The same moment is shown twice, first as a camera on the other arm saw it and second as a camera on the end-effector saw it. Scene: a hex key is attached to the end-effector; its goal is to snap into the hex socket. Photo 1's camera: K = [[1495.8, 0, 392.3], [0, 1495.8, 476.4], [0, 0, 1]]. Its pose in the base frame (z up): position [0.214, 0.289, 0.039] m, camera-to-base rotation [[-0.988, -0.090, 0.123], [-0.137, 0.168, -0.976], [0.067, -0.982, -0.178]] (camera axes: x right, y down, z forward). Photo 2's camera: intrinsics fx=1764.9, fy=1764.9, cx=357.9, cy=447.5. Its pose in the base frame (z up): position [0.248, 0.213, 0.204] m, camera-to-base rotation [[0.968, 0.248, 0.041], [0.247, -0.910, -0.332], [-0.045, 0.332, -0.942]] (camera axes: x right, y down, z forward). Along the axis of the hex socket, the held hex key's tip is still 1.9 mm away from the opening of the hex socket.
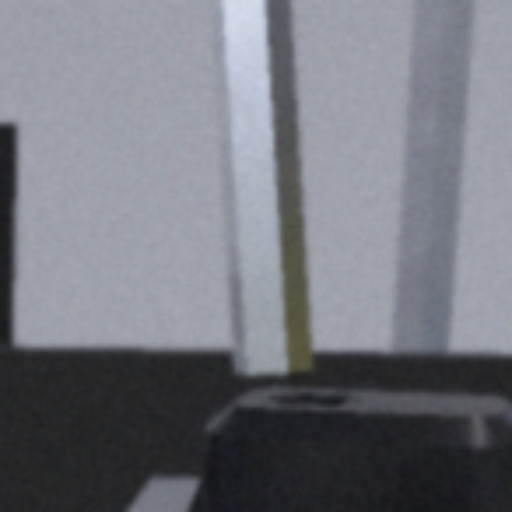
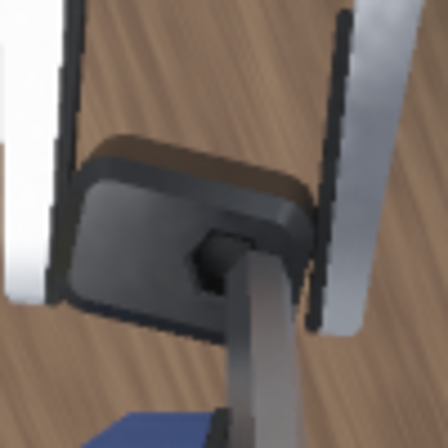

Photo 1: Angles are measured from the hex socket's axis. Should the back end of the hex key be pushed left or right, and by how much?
Right, 4°
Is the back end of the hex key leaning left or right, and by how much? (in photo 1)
Left, 4°
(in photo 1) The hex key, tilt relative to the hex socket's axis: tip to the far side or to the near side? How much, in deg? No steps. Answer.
3° to the near side
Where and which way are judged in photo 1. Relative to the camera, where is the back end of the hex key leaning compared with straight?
Away from the camera
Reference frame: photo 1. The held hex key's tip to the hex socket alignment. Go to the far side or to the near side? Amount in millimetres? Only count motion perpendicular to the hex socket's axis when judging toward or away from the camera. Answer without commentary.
0.4 mm to the near side
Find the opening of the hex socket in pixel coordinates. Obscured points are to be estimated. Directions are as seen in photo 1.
(316, 399)
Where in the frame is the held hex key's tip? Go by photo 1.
(274, 376)
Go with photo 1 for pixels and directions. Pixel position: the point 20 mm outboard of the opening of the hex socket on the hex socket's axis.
(319, 159)
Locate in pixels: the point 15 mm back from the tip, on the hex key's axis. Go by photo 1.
(262, 197)
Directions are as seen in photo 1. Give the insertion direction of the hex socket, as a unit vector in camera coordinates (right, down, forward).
[-0.02, 0.98, 0.18]
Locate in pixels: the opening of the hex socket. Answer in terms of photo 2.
(225, 268)
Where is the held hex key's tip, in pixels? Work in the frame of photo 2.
(258, 278)
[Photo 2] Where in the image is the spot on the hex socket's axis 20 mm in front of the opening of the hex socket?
(210, 319)
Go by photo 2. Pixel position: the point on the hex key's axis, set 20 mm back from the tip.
(262, 343)
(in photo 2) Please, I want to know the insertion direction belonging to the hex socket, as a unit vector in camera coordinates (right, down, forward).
[0.00, -0.34, 0.94]
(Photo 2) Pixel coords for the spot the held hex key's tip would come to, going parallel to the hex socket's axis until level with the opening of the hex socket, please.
(259, 274)
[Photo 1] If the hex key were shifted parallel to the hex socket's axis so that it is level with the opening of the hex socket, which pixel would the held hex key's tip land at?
(274, 398)
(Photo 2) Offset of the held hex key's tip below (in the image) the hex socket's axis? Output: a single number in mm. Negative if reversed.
0.6
